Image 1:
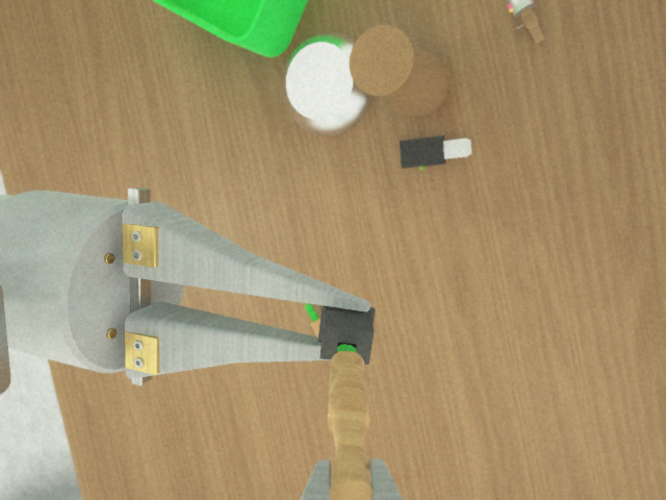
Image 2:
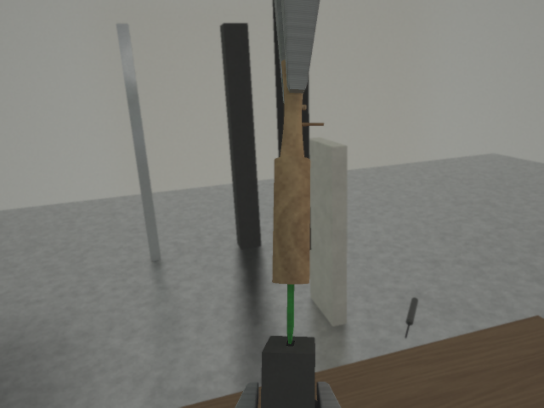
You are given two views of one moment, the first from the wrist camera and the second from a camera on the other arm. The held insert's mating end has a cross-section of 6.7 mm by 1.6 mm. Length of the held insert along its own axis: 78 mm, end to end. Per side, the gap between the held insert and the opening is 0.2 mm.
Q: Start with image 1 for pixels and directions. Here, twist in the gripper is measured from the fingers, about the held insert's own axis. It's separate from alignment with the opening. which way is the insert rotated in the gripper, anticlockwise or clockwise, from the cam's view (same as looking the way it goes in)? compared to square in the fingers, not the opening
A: clockwise
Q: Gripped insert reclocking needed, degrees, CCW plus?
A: +9°
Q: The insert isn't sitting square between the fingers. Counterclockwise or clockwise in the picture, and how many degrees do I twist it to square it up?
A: Counterclockwise, 9°
